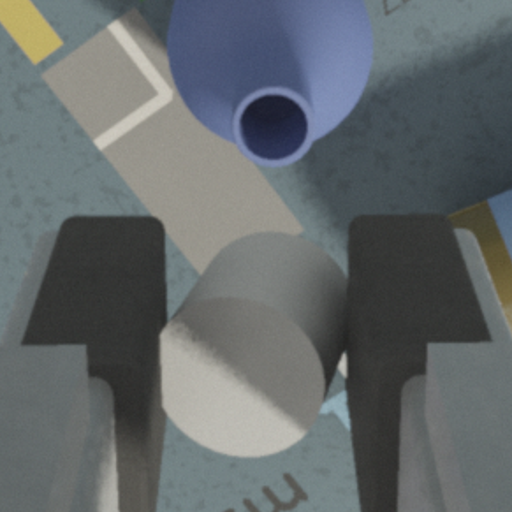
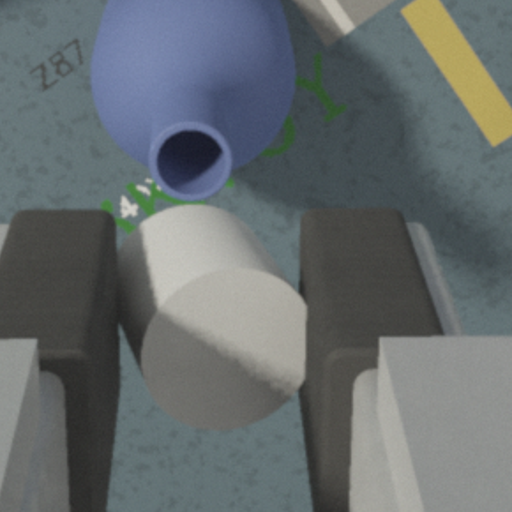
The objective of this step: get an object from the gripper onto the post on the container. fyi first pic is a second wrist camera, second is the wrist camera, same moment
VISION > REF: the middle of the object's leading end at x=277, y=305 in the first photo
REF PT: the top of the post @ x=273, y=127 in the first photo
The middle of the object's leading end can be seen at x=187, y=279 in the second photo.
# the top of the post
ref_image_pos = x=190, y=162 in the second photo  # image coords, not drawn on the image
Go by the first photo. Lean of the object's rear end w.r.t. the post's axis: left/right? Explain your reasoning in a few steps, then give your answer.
Leading end at x=277, y=305
10 mm back along its center line: x=253, y=349
If it were straight, that would be at x=279, y=350
The difference has a component of 25.8 px left
At about 11.2 px/mm, that's 25.8 / 11.2 = 2.3 mm
Its rear end leans asin(2.3 / 10) = 13° that way, so its leading end points right
So: Left

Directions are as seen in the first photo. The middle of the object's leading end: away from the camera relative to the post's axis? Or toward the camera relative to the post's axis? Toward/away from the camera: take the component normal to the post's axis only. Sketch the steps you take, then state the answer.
The first photo: leading end at x=277, y=305, post at x=273, y=127
The second photo: leading end at x=187, y=279, post at x=190, y=162
Let g be the gap along the axis, d the offset away from the first photo's camera, and s the offset to the right in the first photo
s ≈ -0.3 mm
In the first photo it looks 16.9 mm out along the axis: 0.3 g + 0.96 d = 16.9
In the second photo it looks 11.0 mm out along the axis: 0.32 g - 0.94 d + 0.07 s = 11.0
Solving: g = 44.9 mm, d = 3.6 mm
So: Away
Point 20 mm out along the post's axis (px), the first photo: x=275, y=180
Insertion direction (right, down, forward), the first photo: [-0.02, -0.37, 0.93]
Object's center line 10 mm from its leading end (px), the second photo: x=212, y=322
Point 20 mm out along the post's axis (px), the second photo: x=189, y=220
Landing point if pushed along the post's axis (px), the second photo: x=191, y=133
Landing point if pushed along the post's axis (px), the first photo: x=272, y=156
